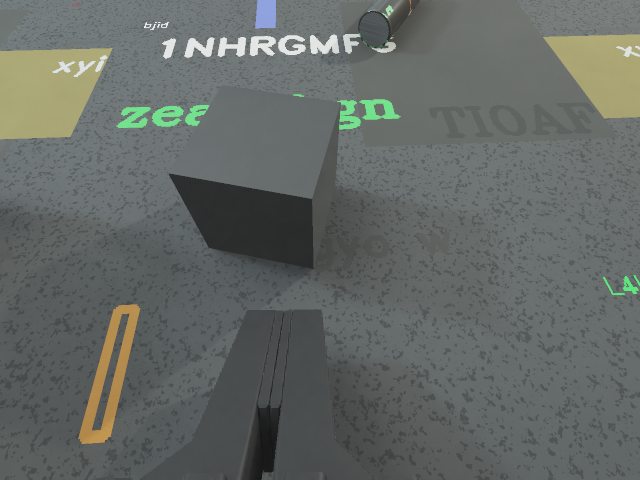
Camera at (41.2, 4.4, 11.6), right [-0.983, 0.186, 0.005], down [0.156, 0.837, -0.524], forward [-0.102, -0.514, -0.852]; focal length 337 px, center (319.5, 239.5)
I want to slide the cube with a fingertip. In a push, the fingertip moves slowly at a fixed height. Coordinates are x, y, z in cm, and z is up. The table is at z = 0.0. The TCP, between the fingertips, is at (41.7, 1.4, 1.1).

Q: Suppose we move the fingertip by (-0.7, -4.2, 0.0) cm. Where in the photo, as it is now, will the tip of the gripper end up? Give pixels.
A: (288, 225)

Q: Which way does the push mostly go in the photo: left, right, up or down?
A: up

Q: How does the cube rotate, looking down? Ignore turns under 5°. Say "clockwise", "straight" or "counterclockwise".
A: counterclockwise

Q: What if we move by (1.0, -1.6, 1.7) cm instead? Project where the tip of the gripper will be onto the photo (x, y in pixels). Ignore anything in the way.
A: (240, 274)
